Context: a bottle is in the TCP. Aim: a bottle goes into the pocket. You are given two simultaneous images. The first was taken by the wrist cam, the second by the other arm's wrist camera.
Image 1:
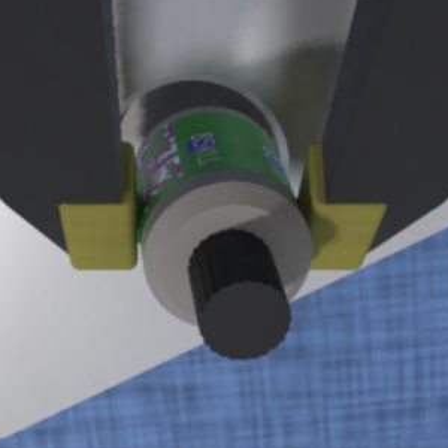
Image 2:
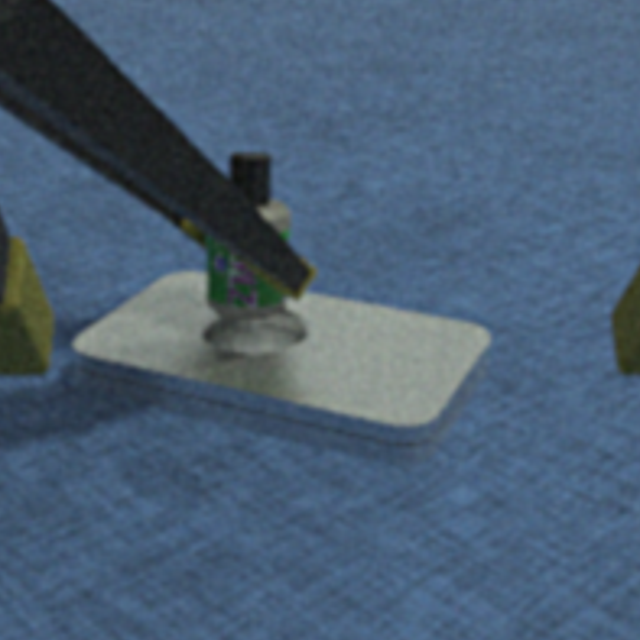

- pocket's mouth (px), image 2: (255, 328)
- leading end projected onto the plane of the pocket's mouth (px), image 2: (246, 327)

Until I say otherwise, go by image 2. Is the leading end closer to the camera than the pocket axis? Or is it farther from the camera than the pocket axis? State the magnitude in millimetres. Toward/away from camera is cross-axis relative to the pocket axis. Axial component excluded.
0.3 mm farther
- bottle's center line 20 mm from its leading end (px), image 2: (248, 234)

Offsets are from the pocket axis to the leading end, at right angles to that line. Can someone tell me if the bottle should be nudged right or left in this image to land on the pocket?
It should be nudged right.

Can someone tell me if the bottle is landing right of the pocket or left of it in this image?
It's landing left of it.
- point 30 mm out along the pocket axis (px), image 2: (253, 217)
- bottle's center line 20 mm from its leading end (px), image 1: (222, 235)

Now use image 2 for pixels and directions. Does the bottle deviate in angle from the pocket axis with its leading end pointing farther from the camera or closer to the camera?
closer

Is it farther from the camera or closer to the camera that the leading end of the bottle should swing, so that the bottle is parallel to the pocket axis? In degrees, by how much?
7° farther
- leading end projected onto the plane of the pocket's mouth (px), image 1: (203, 158)
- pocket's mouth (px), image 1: (192, 169)
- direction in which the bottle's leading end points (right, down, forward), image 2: [-0.04, 0.95, 0.31]

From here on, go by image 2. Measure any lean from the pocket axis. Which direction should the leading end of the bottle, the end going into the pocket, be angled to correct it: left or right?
right

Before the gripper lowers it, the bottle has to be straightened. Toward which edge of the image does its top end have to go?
Left
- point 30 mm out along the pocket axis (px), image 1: (197, 248)
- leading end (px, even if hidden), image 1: (204, 168)
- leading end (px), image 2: (246, 310)

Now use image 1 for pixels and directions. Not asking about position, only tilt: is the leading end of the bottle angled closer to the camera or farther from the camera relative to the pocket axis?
closer
